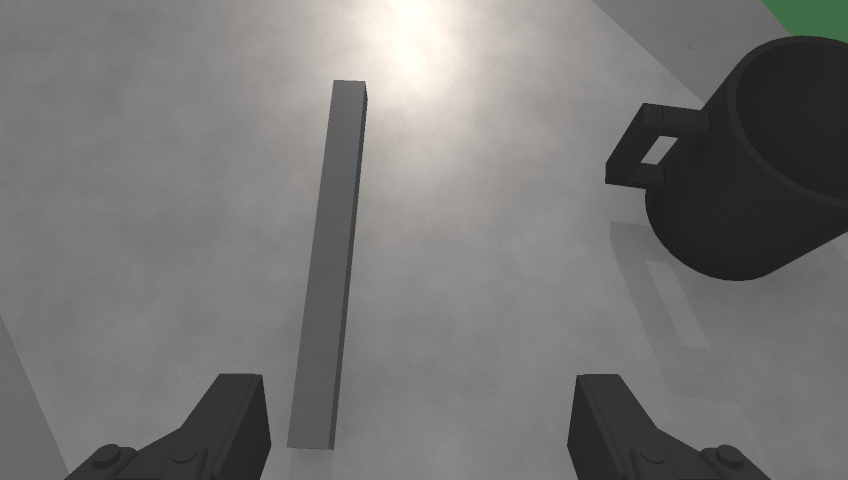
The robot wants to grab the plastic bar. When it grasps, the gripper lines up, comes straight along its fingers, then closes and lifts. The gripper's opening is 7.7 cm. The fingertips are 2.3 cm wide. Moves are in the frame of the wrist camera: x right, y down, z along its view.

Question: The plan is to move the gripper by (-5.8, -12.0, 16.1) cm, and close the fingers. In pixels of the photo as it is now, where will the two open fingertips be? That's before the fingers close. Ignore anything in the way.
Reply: (246, 99) and (386, 100)

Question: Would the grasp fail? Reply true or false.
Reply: false
